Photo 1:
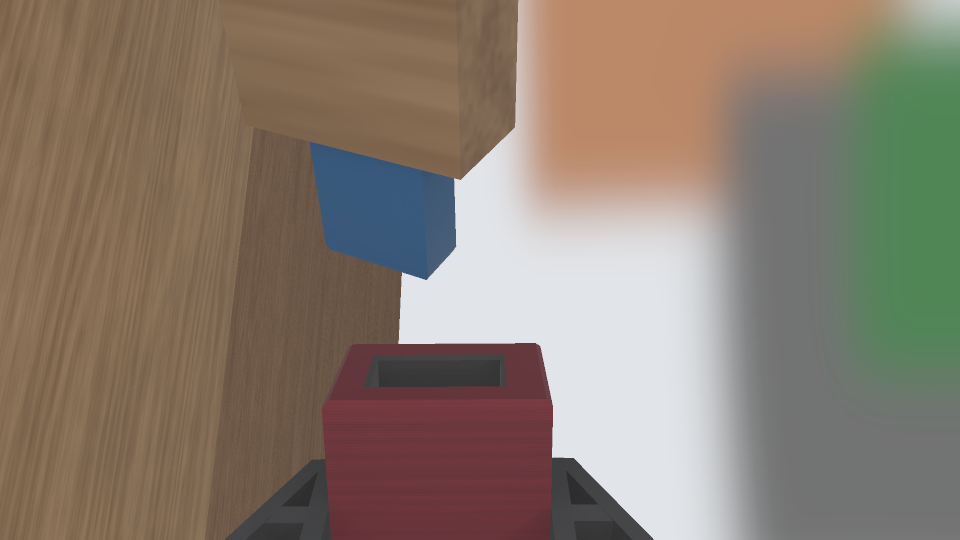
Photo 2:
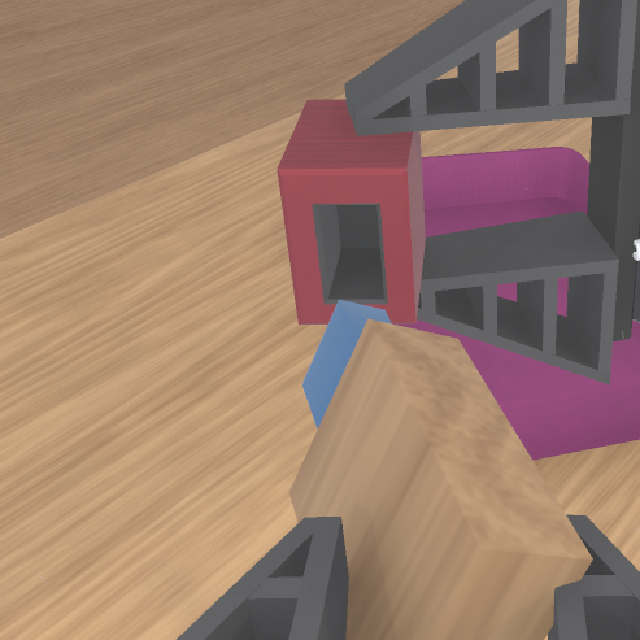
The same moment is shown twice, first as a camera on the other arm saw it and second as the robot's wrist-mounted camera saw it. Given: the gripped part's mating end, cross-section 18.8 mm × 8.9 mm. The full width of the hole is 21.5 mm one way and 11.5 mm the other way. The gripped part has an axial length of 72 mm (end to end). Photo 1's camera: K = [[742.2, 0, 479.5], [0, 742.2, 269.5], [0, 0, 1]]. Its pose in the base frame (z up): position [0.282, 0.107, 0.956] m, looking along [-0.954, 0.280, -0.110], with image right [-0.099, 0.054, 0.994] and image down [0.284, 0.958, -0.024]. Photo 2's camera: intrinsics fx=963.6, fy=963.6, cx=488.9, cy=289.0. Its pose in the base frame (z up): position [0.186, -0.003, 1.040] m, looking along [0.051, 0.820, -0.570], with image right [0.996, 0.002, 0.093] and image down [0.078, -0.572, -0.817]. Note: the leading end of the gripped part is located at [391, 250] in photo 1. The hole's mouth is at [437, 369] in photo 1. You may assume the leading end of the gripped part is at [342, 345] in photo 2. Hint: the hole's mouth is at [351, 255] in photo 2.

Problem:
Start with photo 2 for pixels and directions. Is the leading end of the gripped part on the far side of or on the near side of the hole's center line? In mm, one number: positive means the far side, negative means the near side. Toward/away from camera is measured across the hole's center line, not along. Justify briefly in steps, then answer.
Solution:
Photo 2: tip at [342, 345], hole at [351, 255]
Photo 1: tip at [391, 250], hole at [437, 369]
Let g be the gap along the axis, d the offset away from photo 2's camera, and s the offset to the right in photo 2
s ≈ 2.1 mm
In photo 2 it looks 16.3 mm out along the axis: 0.52 g + 0.86 d - 0.01 s = 16.3
In photo 1 it looks 19.2 mm out along the axis: 0.91 g + 0.13 d - 0.39 s = 19.2
Solving: g = 21.1 mm, d = 6.2 mm
Answer: 6.2

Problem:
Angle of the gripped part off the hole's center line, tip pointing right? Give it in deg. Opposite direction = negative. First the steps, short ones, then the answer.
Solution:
Tip at [342, 345]
50 mm back along its center line: [424, 536]
If it were straight, that would be at [296, 553]
The difference has a component of 120.8 px right
At about 7.13 px/mm, that's 120.8 / 7.13 = 16.9 mm
Its back end leans asin(16.9 / 50) = 20° that way, so its tip points left
Answer: -20

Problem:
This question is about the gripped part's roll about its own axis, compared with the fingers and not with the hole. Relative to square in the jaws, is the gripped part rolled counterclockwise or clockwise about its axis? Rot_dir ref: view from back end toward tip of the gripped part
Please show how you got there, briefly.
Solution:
Across its tip, its midline runs from [320, 340] to [362, 349]
Square in the fingers, that would run from [319, 350] to [364, 340]
So it's rolled about 27° clockwise
Answer: clockwise

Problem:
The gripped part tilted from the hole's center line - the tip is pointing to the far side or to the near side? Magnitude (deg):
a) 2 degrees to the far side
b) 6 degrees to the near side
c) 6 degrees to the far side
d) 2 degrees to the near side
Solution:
c

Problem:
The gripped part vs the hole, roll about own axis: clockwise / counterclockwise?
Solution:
clockwise

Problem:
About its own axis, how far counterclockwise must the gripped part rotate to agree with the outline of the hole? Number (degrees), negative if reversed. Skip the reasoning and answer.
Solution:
27
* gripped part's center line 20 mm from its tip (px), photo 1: [380, 136]
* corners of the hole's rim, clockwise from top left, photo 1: [377, 356], [499, 355], [501, 384], [368, 385]
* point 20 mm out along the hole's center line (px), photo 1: [434, 255]
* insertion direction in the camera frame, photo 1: [0.01, 0.96, 0.29]
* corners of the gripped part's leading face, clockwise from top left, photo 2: [339, 299], [381, 309], [345, 388], [303, 380]
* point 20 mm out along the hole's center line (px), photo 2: [337, 311]
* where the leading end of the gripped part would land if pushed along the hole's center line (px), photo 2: [355, 284]
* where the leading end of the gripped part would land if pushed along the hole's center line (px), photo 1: [396, 370]
